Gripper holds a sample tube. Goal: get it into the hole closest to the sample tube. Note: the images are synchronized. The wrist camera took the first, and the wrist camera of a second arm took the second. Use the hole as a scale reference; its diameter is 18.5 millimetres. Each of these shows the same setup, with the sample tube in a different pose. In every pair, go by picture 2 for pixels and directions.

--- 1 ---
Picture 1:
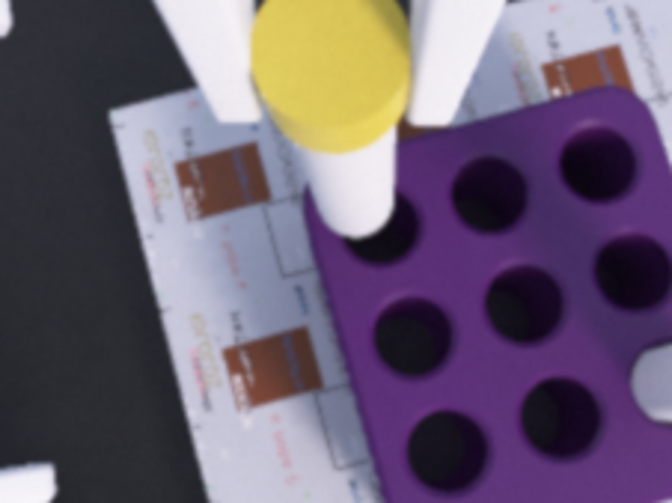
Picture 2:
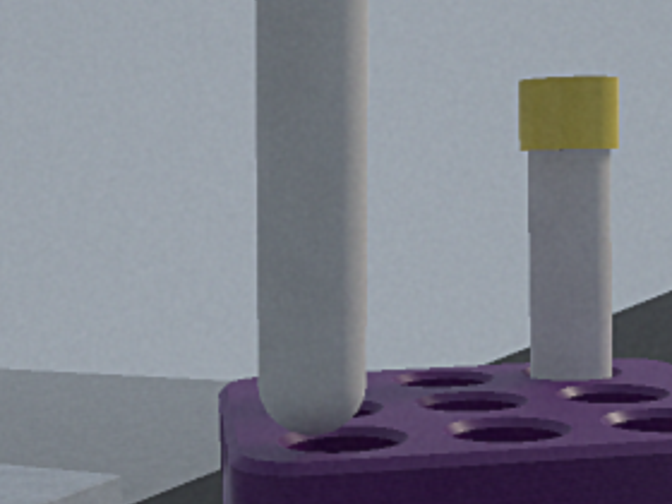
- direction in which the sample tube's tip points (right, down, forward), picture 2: [-0.01, 0.99, 0.15]
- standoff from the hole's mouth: 2.1 mm

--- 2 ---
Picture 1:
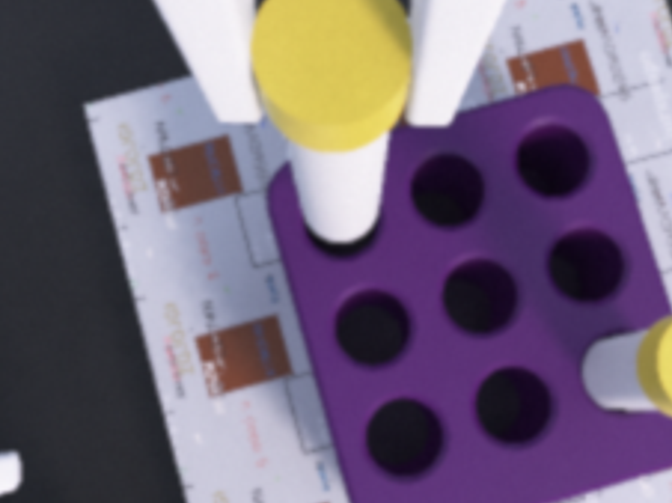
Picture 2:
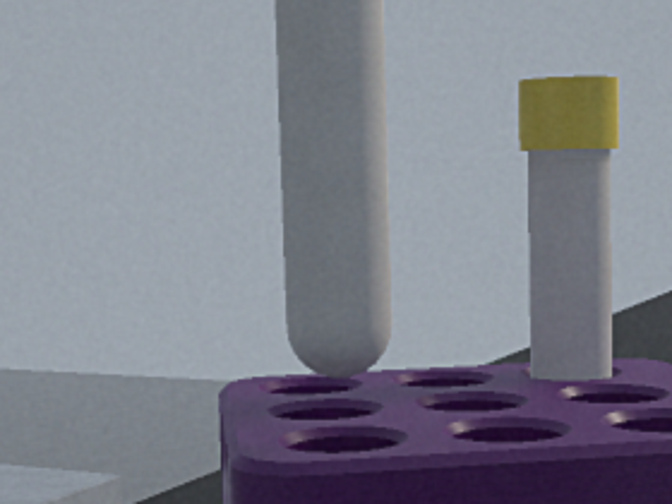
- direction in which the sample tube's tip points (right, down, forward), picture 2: [0.03, 0.99, 0.11]
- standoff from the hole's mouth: 10.1 mm

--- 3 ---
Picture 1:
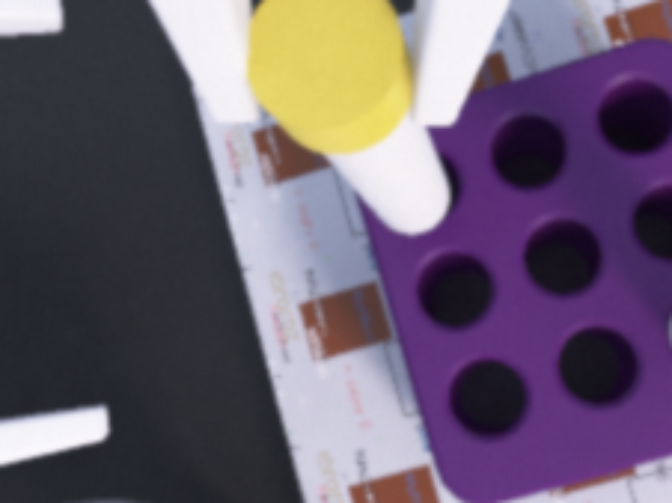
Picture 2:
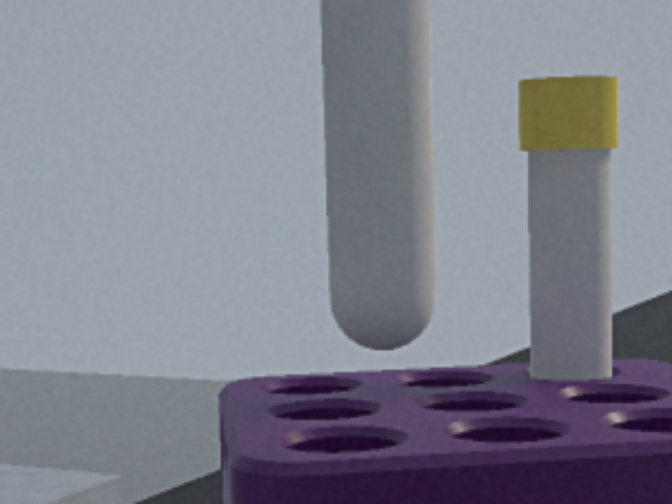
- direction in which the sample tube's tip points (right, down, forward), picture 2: [0.03, 0.99, 0.11]
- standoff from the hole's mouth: 14.5 mm

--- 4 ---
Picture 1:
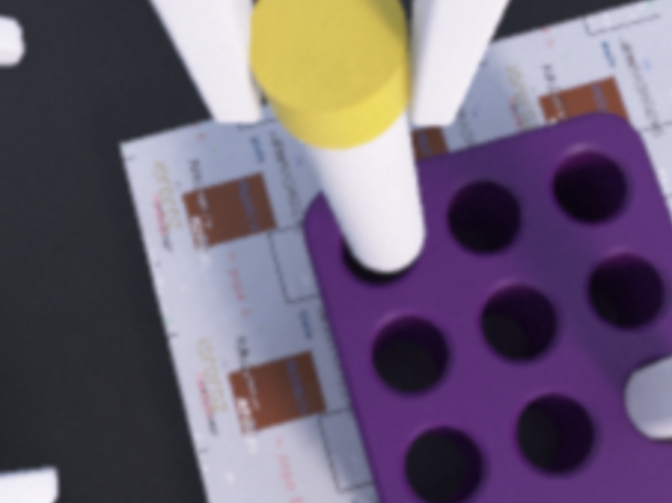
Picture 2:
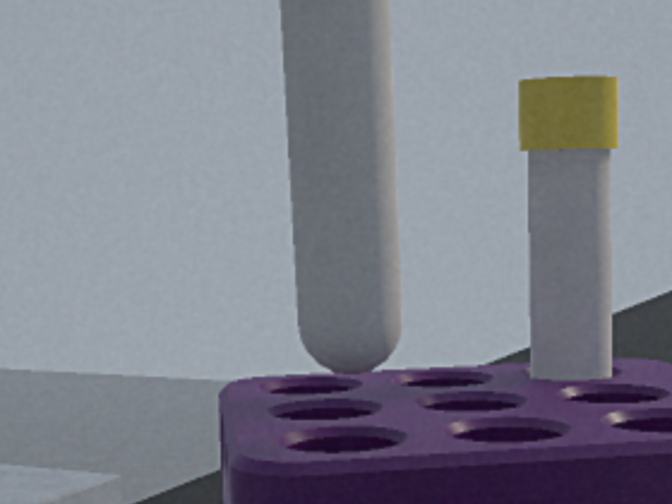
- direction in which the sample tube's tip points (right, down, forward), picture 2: [0.04, 0.98, 0.20]
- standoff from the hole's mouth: 10.4 mm

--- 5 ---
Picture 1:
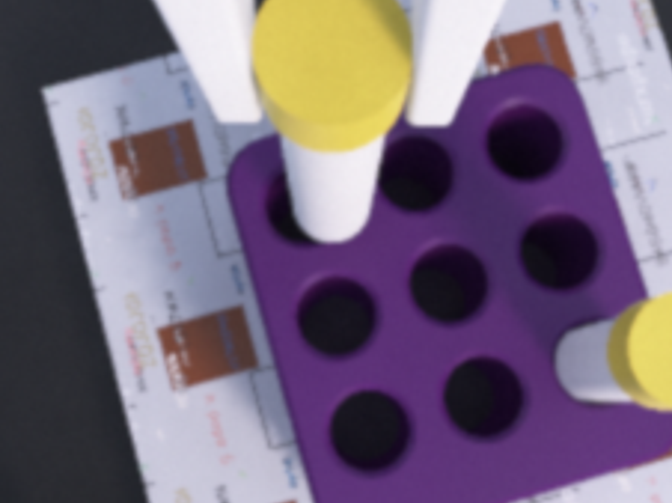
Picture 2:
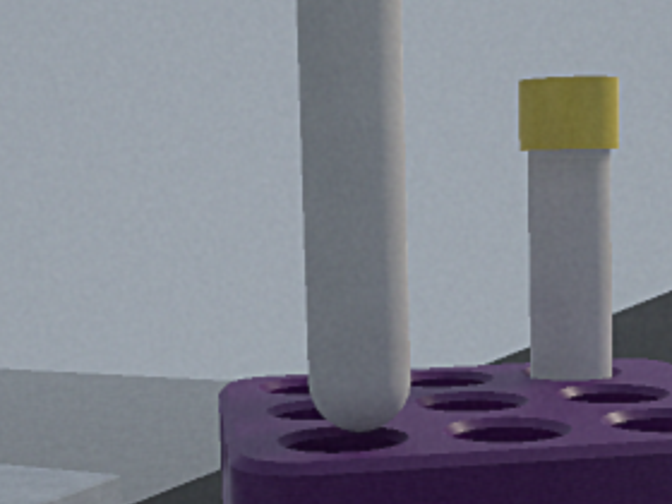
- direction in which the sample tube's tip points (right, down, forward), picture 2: [0.02, 0.99, 0.10]
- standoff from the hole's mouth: 0.2 mm

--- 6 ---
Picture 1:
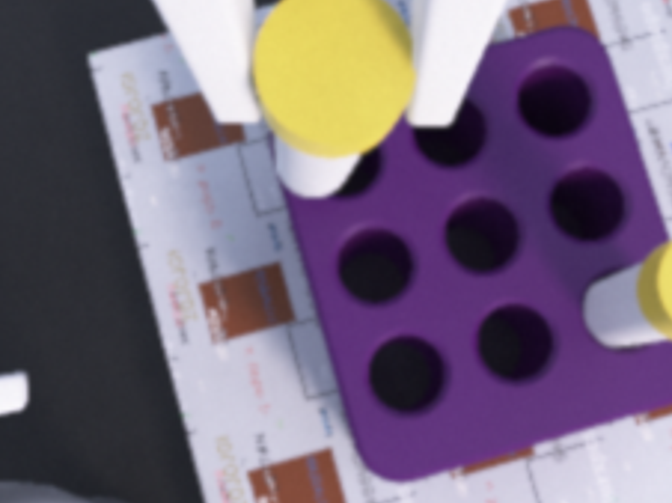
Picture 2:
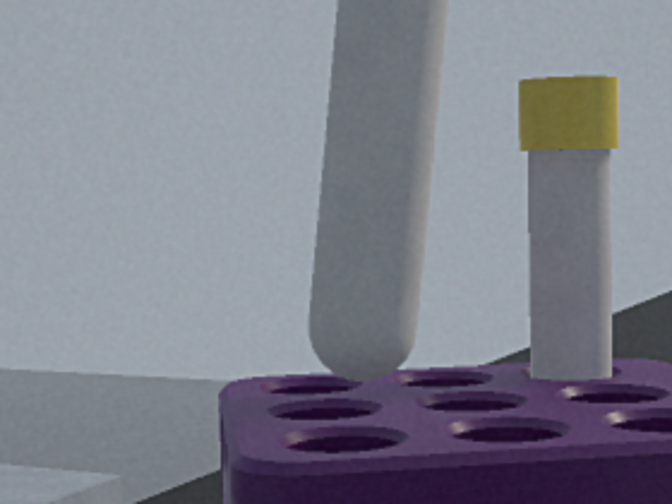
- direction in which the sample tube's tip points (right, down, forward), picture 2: [-0.10, 0.99, 0.06]
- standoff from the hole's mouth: 10.7 mm
